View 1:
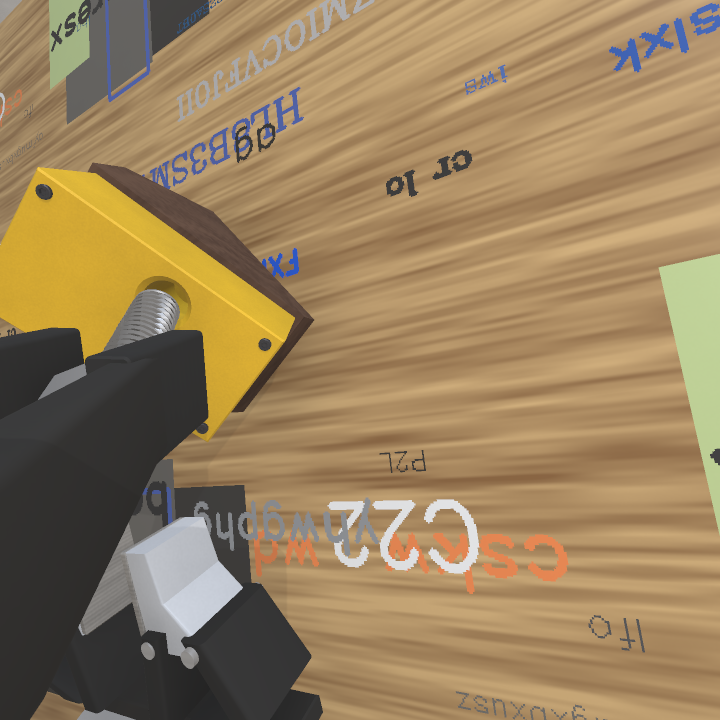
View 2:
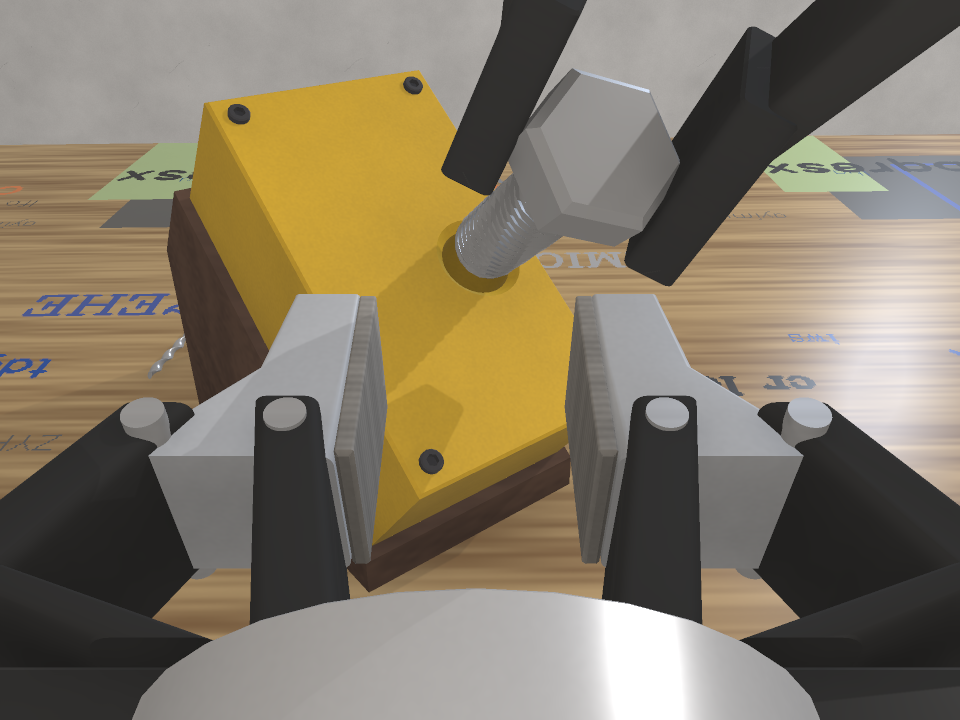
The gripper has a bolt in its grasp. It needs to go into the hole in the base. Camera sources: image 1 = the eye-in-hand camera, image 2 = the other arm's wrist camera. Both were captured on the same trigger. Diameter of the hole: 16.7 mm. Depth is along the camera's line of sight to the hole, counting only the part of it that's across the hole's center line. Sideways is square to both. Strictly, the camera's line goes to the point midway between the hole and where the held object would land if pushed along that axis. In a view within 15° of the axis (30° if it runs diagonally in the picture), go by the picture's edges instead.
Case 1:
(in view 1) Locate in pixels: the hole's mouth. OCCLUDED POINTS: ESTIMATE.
[163, 303]

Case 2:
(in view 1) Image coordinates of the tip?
[157, 307]

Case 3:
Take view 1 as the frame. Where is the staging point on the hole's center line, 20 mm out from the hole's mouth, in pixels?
[138, 317]

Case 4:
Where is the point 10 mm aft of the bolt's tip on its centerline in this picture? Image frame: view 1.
[149, 322]

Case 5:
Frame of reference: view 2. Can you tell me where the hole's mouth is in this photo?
[478, 257]

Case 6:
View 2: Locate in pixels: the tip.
[486, 245]

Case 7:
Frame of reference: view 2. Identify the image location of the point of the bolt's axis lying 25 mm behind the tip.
[530, 210]

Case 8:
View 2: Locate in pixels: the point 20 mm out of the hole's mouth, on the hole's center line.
[514, 205]

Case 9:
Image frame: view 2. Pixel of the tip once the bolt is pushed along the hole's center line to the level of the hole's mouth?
[478, 257]

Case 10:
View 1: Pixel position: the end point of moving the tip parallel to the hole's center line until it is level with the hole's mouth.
[162, 304]

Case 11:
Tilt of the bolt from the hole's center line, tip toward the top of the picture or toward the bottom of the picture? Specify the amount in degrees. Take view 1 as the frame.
Up, 18 degrees
